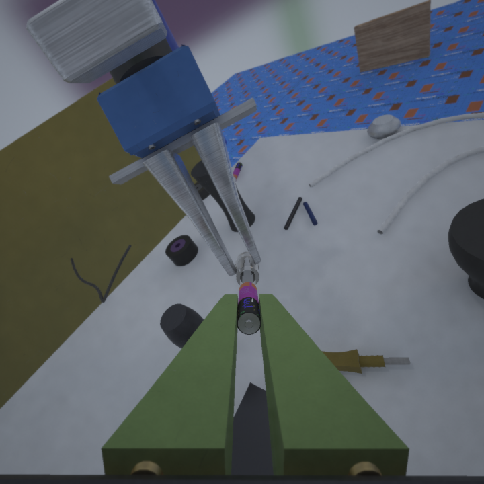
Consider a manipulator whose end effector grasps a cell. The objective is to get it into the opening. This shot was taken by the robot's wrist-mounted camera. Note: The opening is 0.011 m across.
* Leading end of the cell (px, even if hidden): [248, 290]
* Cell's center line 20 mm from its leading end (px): [248, 302]
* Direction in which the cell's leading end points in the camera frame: [0.01, -0.14, 0.99]
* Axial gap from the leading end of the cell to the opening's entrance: 33 mm
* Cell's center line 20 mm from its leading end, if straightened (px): [248, 305]
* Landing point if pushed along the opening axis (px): [247, 273]
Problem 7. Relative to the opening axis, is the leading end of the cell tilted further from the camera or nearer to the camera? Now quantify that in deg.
3° further
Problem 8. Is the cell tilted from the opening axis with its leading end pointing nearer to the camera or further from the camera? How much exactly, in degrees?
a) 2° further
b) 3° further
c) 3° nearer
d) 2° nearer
b
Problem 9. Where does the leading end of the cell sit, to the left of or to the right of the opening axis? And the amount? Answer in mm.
0 mm
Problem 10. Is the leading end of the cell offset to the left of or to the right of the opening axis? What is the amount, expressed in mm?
0 mm
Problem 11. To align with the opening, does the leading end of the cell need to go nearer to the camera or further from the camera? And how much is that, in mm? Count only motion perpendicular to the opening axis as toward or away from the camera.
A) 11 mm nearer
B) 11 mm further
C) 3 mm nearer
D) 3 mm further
D
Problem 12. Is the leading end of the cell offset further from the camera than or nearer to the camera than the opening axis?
Nearer
